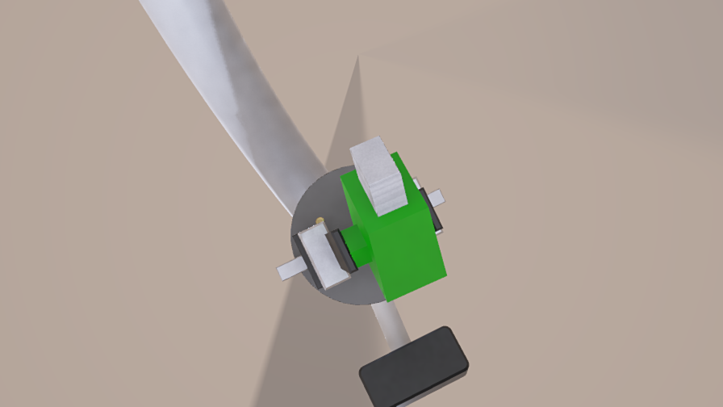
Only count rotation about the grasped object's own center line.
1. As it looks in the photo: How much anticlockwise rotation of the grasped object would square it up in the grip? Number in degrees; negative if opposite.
2

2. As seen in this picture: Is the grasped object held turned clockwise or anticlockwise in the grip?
clockwise
